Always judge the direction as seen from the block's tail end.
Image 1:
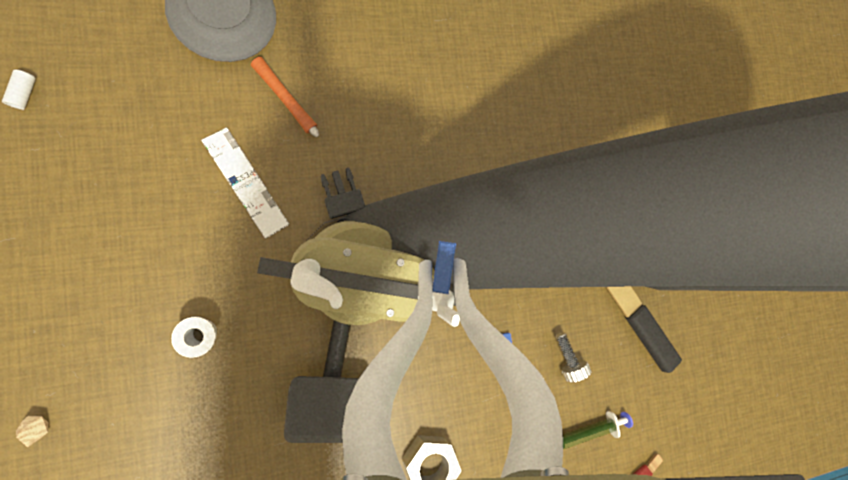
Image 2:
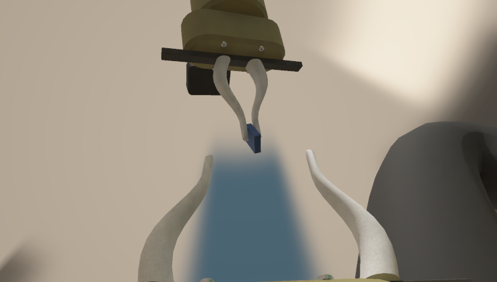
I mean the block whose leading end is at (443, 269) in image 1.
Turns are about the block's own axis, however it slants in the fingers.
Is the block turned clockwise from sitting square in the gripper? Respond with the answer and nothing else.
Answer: yes
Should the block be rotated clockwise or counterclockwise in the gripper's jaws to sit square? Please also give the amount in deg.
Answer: counterclockwise, 11°
